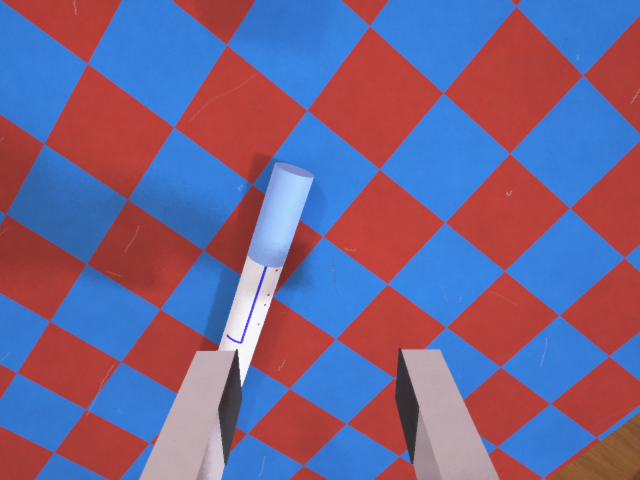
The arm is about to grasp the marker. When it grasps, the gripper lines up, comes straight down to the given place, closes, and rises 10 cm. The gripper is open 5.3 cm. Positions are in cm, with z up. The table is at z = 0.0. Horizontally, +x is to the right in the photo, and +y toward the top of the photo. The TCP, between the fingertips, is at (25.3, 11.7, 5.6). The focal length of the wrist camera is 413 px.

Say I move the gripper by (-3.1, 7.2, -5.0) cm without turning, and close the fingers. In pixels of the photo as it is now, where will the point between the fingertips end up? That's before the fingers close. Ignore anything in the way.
(238, 139)

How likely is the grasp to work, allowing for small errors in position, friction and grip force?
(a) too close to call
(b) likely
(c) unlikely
c

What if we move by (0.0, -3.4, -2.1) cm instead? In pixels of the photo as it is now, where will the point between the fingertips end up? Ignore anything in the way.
(318, 407)

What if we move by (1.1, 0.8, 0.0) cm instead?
(350, 353)
